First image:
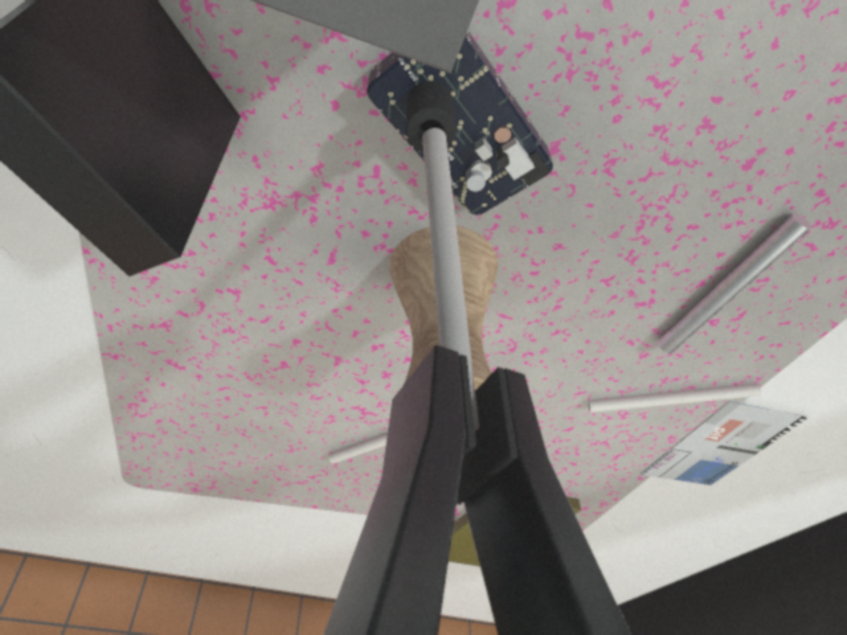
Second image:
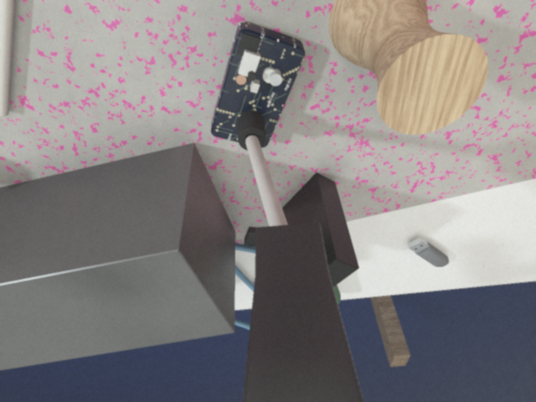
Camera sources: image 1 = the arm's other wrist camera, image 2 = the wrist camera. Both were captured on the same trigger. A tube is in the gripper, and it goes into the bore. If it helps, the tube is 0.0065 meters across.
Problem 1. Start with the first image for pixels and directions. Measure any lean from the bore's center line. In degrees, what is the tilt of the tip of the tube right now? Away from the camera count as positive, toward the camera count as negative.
-10.4°

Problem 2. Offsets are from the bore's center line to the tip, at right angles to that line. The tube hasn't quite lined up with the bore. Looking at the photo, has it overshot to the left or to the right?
It has overshot to the right.

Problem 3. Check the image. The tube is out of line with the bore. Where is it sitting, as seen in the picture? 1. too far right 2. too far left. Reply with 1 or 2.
1

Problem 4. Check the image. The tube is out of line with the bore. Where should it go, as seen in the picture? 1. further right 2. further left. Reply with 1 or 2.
2

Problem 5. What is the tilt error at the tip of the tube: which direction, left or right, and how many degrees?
Left, 2.3°
